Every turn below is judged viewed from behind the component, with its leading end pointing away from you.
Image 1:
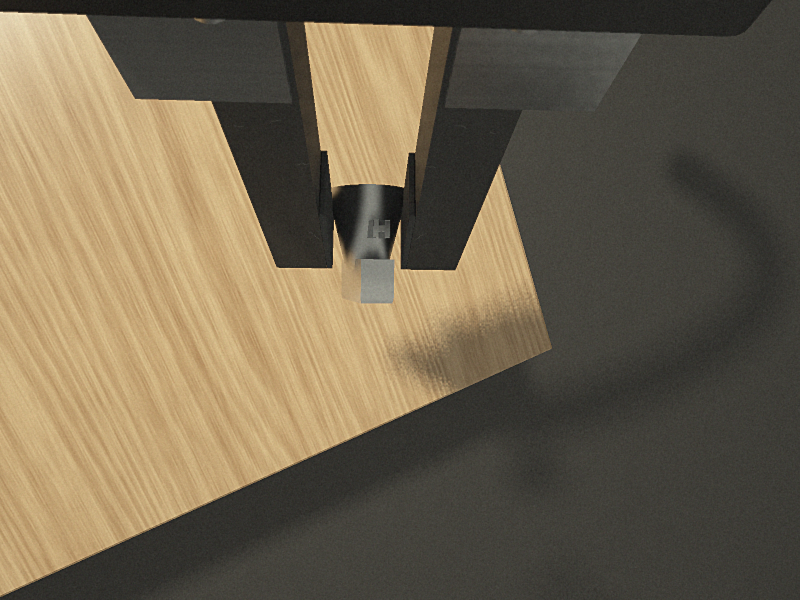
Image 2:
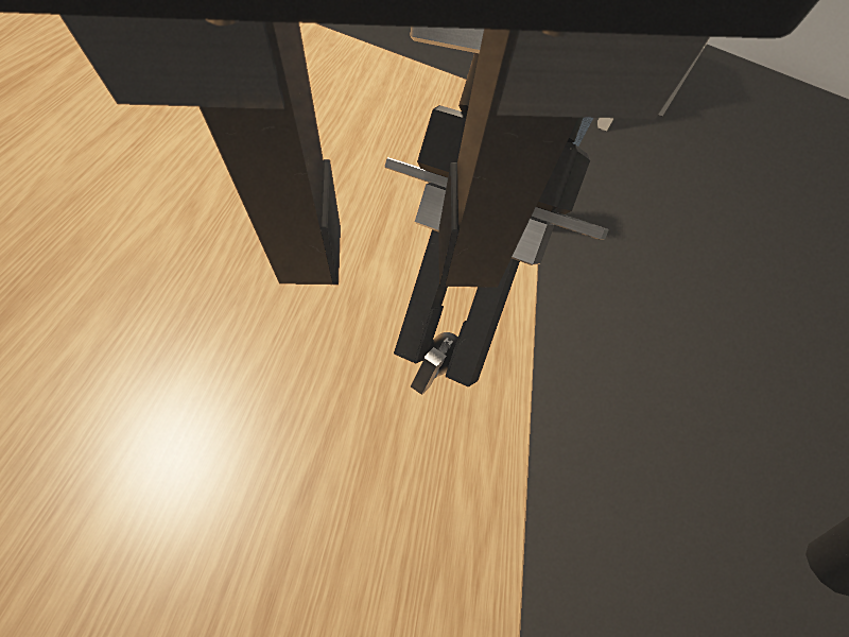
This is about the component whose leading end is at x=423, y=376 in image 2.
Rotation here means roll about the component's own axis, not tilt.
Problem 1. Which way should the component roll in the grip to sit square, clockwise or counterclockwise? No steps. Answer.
clockwise
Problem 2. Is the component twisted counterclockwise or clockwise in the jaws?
counterclockwise
